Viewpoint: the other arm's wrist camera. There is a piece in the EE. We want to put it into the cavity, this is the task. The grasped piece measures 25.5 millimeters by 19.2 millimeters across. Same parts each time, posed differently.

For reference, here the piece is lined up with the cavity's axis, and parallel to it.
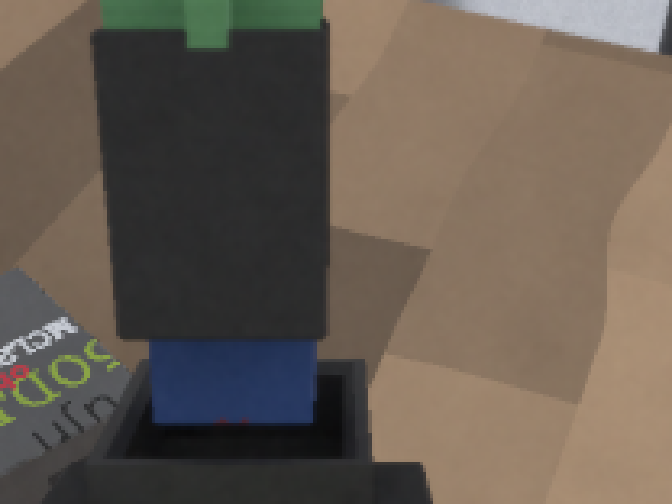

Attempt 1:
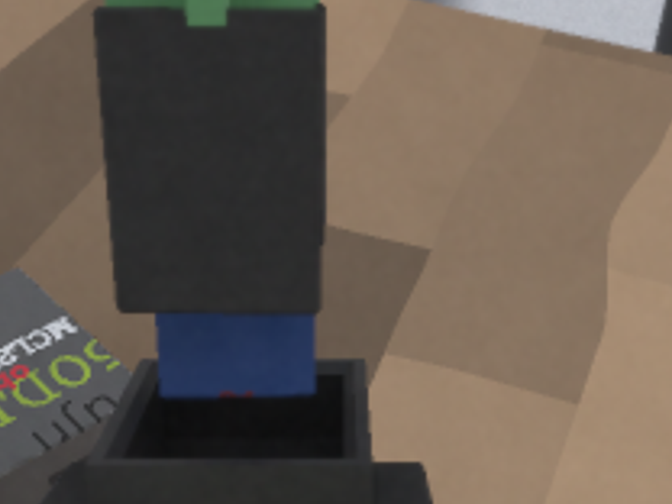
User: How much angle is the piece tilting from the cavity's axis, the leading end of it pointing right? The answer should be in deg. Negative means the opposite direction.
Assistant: 0
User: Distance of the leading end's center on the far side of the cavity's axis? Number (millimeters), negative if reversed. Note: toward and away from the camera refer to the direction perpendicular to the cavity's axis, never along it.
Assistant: 4.9
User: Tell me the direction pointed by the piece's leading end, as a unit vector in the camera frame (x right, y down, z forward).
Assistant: [-0.01, 0.91, 0.42]
